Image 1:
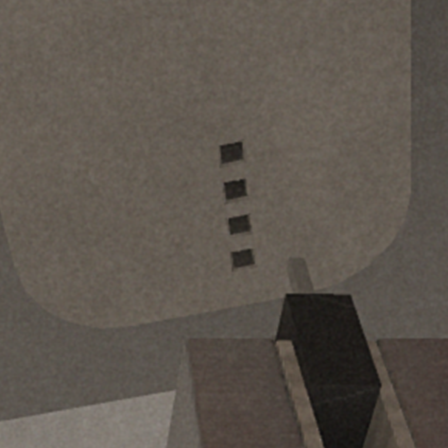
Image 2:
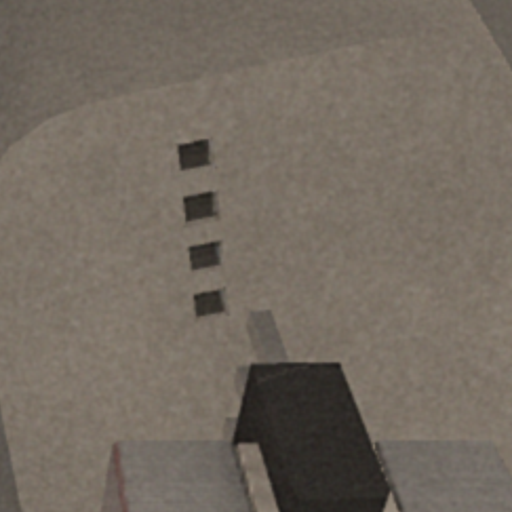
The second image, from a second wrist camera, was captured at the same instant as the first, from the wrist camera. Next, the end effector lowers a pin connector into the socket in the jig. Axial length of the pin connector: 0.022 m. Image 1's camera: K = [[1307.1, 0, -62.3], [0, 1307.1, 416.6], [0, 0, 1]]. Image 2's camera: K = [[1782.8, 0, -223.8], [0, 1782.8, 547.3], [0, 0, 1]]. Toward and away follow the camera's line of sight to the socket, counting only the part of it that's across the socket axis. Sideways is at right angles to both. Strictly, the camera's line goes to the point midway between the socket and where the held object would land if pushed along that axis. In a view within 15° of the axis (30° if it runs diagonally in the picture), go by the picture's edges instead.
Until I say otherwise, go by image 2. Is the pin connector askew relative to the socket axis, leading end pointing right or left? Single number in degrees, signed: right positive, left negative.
-1

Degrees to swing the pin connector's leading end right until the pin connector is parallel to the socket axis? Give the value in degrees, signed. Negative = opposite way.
1

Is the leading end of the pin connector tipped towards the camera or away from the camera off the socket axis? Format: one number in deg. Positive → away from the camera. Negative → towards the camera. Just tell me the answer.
-1

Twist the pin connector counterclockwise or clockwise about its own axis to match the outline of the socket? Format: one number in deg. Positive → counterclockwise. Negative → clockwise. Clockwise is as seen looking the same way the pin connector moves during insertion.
14
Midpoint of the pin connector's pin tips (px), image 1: x=281, y=323
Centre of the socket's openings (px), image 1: x=238, y=208
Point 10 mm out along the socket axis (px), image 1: x=253, y=260
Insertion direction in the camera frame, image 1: [0.00, -0.69, 0.72]
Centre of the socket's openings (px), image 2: x=202, y=233
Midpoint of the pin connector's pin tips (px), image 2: x=239, y=399
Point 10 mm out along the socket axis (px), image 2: x=224, y=303
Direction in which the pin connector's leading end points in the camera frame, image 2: [-0.02, -0.70, 0.71]
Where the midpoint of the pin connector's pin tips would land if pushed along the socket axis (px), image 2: x=191, y=238
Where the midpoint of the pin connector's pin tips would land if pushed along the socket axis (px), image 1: x=246, y=204

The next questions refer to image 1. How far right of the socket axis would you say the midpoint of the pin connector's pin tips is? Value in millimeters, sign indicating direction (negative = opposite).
1
